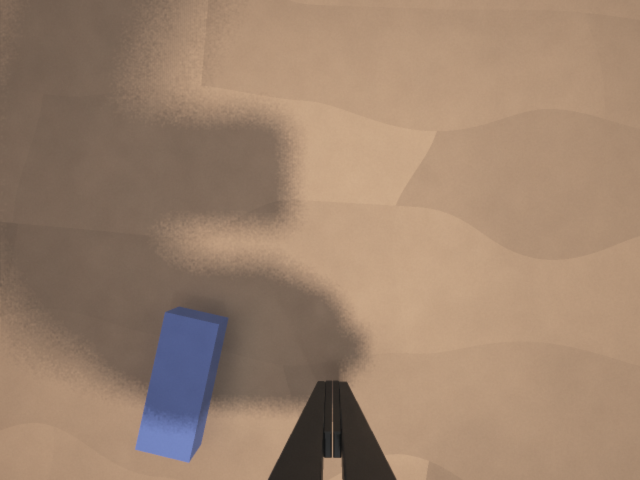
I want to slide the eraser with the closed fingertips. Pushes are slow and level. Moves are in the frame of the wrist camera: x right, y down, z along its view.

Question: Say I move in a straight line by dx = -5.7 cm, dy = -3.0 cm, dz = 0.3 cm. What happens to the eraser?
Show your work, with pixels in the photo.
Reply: The push goes from [332, 389] to [189, 311].
In the photo, it goes mostly left.
The center of mass is at [183, 380].
The push's line passes above the center of mass.
Pushing left, above the center of mass, turns it counterclockwise.
Answer: It slides, and turns counterclockwise by about 30° (seen from above).
